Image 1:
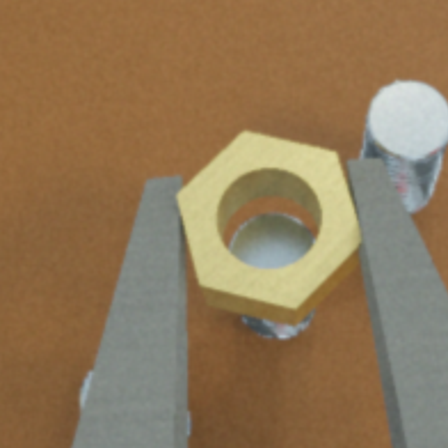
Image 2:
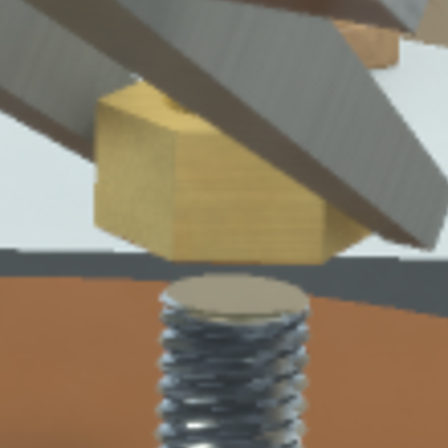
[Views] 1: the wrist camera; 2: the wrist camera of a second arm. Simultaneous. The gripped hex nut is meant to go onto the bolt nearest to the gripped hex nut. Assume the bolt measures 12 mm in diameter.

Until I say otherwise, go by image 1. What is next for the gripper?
It's lined up and straight, so guide it straight on.
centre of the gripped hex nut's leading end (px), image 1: (271, 243)
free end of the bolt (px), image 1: (273, 254)
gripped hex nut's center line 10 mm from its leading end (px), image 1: (269, 218)
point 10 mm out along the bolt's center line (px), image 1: (271, 230)
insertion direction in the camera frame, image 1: [0.05, 0.36, 0.93]
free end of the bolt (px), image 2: (235, 294)
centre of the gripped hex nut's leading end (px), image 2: (237, 230)
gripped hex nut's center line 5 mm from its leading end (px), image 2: (239, 168)
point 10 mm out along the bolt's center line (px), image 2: (240, 168)
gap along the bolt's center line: 5.0 mm
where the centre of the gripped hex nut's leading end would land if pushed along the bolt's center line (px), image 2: (234, 293)
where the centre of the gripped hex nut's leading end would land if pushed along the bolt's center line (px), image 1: (272, 254)
